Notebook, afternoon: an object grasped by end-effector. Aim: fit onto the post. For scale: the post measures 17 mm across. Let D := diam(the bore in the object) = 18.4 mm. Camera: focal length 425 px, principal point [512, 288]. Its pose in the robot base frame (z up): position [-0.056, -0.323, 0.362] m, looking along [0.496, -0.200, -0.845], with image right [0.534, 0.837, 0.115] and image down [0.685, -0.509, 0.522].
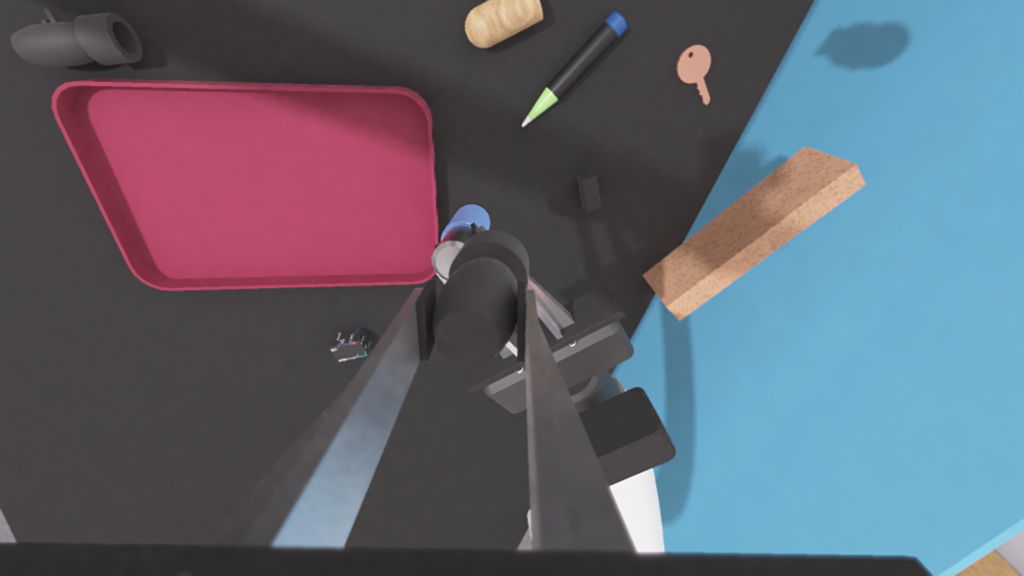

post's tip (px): [452, 263]
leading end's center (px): [493, 264]
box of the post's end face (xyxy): [435, 246, 470, 279]
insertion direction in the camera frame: [0.01, -0.35, 0.94]
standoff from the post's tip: 0.9 mm
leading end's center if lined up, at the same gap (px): [452, 263]
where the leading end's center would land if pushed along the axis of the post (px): [493, 263]
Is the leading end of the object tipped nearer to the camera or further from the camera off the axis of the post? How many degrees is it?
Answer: nearer, 1 degree
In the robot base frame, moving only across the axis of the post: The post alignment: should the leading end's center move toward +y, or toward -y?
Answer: -y
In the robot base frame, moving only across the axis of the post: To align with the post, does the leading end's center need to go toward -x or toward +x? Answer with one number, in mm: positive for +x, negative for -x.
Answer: -8.7
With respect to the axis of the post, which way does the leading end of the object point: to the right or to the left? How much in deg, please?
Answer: right, 3 degrees
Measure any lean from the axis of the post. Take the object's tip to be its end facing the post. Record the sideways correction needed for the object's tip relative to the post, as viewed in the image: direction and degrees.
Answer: Left, 3°
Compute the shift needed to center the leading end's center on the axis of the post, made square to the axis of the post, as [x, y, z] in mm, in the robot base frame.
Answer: [-8.7, -13.2, -2.1]
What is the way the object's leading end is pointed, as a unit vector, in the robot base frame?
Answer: [0.25, 0.05, -0.97]
